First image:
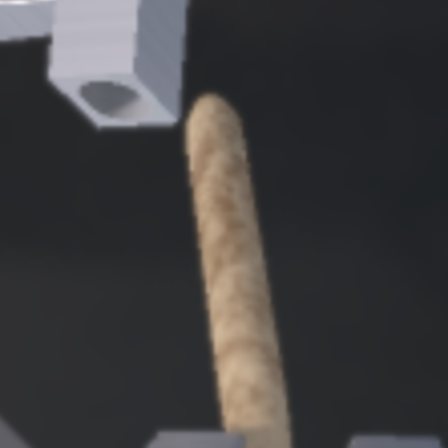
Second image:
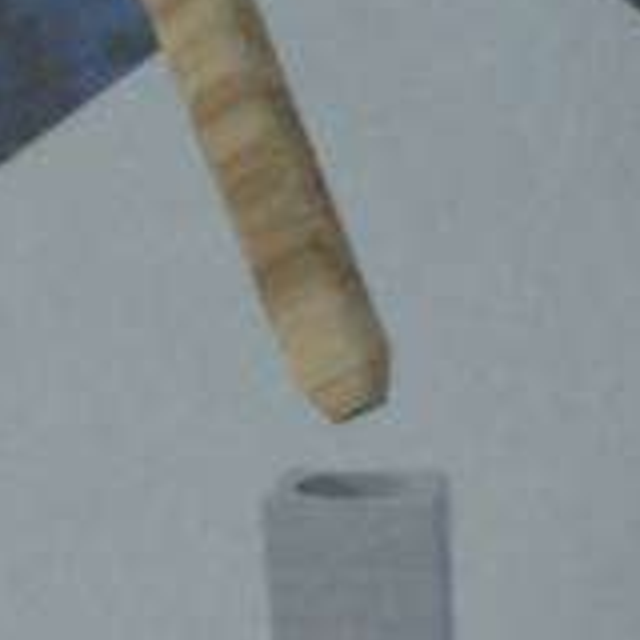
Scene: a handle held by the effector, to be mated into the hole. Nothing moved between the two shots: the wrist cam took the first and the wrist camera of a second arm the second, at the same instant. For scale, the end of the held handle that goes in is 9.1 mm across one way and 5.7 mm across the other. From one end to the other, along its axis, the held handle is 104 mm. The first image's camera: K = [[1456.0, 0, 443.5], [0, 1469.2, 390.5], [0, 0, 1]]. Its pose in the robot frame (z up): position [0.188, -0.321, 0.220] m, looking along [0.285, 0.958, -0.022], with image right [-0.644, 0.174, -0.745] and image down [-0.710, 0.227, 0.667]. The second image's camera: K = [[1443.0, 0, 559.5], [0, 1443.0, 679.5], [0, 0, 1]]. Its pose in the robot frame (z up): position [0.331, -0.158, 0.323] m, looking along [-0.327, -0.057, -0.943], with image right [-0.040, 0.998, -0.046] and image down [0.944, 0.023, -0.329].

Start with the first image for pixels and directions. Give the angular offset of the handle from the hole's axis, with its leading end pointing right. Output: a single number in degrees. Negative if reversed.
-7

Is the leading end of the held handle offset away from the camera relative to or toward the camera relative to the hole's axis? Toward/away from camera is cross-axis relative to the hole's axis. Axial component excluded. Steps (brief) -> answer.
The first image: leading end at [211, 115], hole at [115, 101]
The second image: leading end at [359, 411], hole at [357, 485]
Let g be the gap along the axis, d the offset away from the first image's camera, and s the offset to the right in the first image
s ≈ 10.3 mm
In the first image it looks 0.2 mm out along the axis: 0.92 g + 0.39 d - 0.01 s = 0.2
In the second image it looks 0.6 mm across the axis (right is positive): 0.83 d + 0.56 s = 0.6
Solving: g = 3.0 mm, d = -6.2 mm
Final answer: Toward

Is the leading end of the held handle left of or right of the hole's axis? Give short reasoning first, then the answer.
Leading end at [211, 115], hole at [115, 101]
Gap along the axis ≈ 3.1 mm
Pushed straight in, it lands at [212, 88]
Its miss has a component of 96.3 px right
Scale that way ≈ 9.34 px/mm
Offset = 96.3 / 9.34 = 10.3 mm
Final answer: Right

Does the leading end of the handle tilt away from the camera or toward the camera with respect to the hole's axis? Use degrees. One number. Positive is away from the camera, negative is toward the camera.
27

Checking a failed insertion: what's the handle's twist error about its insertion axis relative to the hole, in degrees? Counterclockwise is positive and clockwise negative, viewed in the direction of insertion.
-18°

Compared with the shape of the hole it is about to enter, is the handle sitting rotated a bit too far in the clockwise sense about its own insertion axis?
Yes
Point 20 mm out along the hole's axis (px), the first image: [100, 275]
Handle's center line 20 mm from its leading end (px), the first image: [230, 248]
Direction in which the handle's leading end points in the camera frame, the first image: [-0.20, -0.77, 0.61]
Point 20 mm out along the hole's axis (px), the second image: [341, 218]
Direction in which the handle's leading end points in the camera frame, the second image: [0.36, 0.93, 0.06]
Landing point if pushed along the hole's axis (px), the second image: [362, 447]

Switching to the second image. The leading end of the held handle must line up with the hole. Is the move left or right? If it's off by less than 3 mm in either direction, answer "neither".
neither
